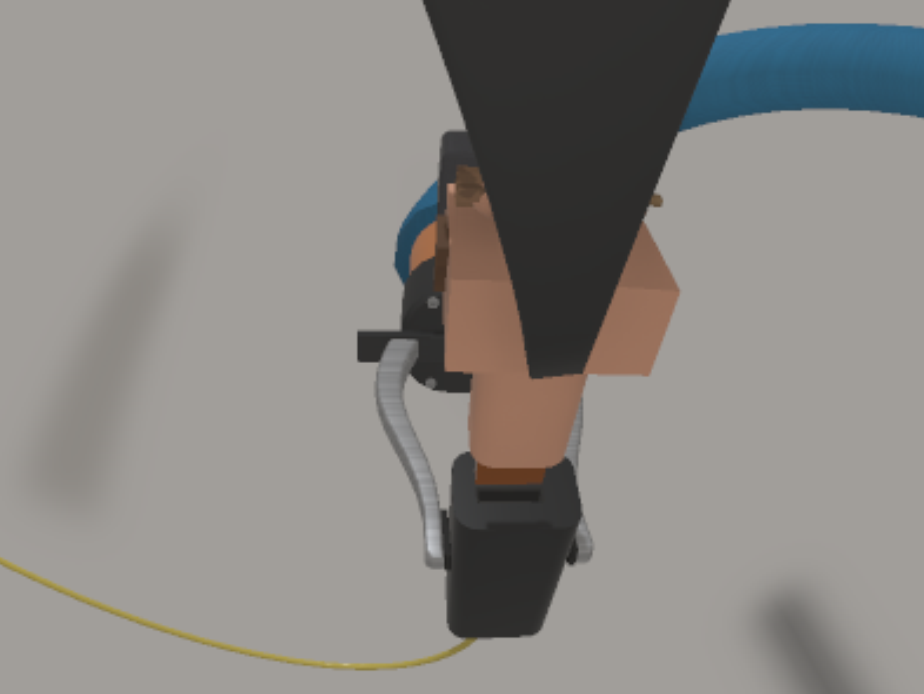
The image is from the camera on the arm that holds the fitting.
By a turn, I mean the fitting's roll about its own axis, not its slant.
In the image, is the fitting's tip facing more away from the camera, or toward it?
away
